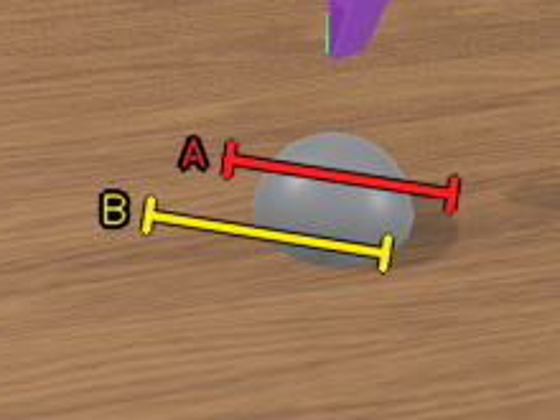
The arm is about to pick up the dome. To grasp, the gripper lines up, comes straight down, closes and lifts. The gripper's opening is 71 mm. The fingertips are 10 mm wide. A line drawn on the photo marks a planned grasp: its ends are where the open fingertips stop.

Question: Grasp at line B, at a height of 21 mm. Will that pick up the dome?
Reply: No
